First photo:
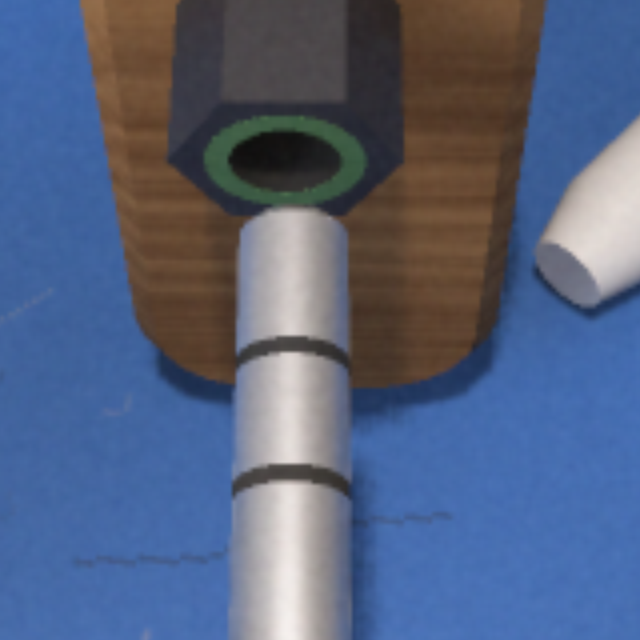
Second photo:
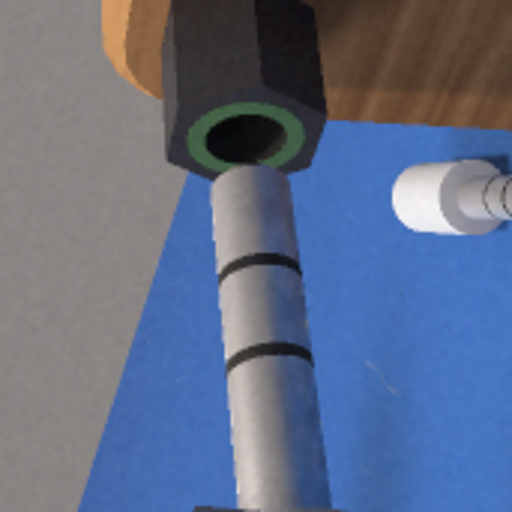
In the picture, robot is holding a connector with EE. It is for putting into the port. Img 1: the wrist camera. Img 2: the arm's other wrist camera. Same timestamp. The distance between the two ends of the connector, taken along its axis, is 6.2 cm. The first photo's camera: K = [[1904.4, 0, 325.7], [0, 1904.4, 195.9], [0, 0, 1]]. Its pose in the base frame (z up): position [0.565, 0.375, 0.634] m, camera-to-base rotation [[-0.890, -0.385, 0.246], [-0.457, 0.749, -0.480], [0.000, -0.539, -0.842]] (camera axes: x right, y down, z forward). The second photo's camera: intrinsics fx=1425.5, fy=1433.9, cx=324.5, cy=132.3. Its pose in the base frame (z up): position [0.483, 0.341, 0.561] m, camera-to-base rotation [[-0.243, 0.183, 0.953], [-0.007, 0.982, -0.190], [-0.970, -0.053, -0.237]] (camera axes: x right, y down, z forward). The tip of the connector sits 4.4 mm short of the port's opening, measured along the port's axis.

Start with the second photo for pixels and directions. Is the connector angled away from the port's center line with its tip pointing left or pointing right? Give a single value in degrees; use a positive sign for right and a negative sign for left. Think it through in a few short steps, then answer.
Tip at (249, 179)
20 mm back along its center line: (274, 407)
If it were straight, that would be at (269, 408)
The difference has a component of 5.0 px right
At about 14.04 px/mm, that's 5.0 / 14.04 = 0.4 mm
Its back end leans asin(0.4 / 20) = 1° that way, so its tip points left
Answer: -1
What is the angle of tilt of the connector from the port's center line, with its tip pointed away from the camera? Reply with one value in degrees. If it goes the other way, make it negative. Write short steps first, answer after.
Tip at (249, 179)
20 mm back along its center line: (274, 407)
If it were straight, that would be at (269, 408)
The difference has a component of 0.2 px toward the camera
At about 6.36 px/mm, that's 0.2 / 6.36 = 0.0 mm
Its back end leans asin(0.0 / 20) = 0° that way
Answer: 0
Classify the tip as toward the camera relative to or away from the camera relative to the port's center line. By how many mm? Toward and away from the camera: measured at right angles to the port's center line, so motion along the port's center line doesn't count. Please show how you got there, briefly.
The second photo: tip at (249, 179), port at (246, 139)
The first photo: tip at (294, 223), port at (285, 161)
Let g be the gap along the axis, d the offset away from the second photo's camera, and s the offset to the right in the second photo
s ≈ 0.0 mm
In the second photo it looks 3.2 mm out along the axis: 0.8 g + 0.6 d = 3.2
In the first photo it looks 0.6 mm across the axis (right is positive): -0.97 d + 0.26 s = 0.6
Solving: g = 4.5 mm, d = -0.6 mm
Answer: Toward, 0.6 mm
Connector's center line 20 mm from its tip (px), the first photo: (290, 549)
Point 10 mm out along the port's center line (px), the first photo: (282, 308)
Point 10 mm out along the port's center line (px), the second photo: (255, 242)
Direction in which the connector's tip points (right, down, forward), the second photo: [-0.12, -0.79, 0.60]
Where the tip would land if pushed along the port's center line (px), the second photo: (245, 134)
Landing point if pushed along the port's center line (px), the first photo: (295, 160)
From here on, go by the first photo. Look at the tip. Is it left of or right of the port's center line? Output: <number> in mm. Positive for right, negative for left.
0.6
